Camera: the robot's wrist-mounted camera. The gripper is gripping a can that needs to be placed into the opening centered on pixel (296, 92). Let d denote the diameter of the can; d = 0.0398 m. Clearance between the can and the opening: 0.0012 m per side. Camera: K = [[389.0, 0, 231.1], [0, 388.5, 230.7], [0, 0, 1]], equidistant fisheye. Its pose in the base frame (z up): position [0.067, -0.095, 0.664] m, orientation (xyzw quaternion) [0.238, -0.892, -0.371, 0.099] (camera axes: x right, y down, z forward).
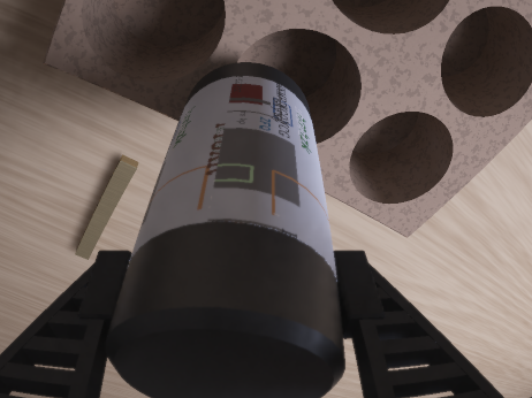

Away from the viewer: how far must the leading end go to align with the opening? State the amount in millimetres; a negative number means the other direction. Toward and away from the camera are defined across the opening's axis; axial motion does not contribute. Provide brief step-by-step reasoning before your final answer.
Leading end at (247, 117), opening at (296, 92)
Gap along the axis ≈ 1.5 mm
Pushed straight in, it lands at (247, 115)
Its miss has a component of 14.1 px away from the viewer
Scale that way ≈ 2.77 px/mm
Offset = 14.1 / 2.77 = 5.1 mm
Final answer: -5.1
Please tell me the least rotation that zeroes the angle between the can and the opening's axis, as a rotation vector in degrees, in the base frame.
[2, -4, 0]
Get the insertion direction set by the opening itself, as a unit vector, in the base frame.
[0.00, 0.00, -1.00]
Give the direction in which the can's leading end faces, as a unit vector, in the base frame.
[-0.06, -0.04, -1.00]
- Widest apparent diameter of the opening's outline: 133 px
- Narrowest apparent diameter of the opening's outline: 118 px
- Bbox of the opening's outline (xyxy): [229, 28, 361, 147]
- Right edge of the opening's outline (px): (361, 83)
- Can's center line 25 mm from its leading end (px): (243, 162)
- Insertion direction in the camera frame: [0.00, -0.71, 0.71]
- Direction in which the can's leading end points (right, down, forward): [0.08, -0.71, 0.70]
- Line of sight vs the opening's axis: 26°
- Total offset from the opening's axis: 17.6 mm
